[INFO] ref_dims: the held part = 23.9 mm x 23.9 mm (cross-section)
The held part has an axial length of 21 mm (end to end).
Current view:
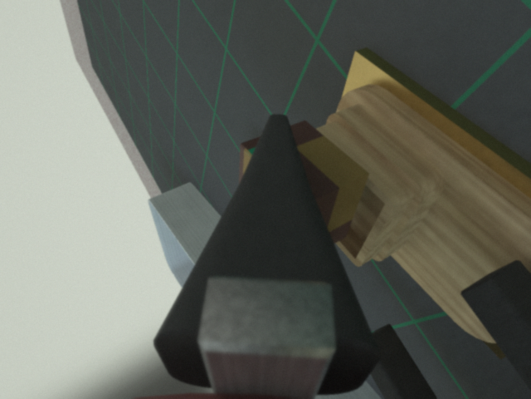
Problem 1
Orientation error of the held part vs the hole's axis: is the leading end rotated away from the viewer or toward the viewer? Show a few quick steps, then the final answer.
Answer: If it were straight, the held part would be seen about 56° from end-on
It's seen about 54° from end-on
Its back end leans 56 - 54 = 2° toward the viewer, so its leading end points away from the viewer
Final answer: away
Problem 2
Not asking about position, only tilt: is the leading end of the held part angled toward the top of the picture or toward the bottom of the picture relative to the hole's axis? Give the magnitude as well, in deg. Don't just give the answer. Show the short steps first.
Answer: Leading end at [327, 179]
10 mm back along its center line: [298, 192]
If it were straight, that would be at [297, 193]
The difference has a component of 0.7 px toward the top of the picture
At about 3.85 px/mm, that's 0.7 / 3.85 = 0.2 mm
Its back end leans asin(0.2 / 10) = 1° that way, so its leading end points toward the bottom of the picture
Final answer: down, 1 deg
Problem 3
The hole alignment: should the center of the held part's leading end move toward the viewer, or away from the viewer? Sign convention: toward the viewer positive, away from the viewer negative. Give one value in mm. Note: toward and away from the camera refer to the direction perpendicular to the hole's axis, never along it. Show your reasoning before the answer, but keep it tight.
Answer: Leading end at [327, 179], hole at [336, 200]
Gap along the axis ≈ 2.6 mm
Pushed straight in, it lands at [334, 176]
Its miss has a component of 9.2 px toward the viewer
Scale that way ≈ 2.04 px/mm
Offset = 9.2 / 2.04 = 4.5 mm
Final answer: -4.5
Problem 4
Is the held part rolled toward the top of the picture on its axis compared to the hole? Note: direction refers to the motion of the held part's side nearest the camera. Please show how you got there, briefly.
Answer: Across its leading end, its midline runs from [299, 154] to [357, 207]
Matched to the hole, that would run from [300, 152] to [356, 209]
So it's rolled about 4° toward the top of the picture
Final answer: yes
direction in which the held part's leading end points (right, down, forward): [0.82, -0.37, 0.44]
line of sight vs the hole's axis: 57 deg
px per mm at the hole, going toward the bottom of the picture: 3.5
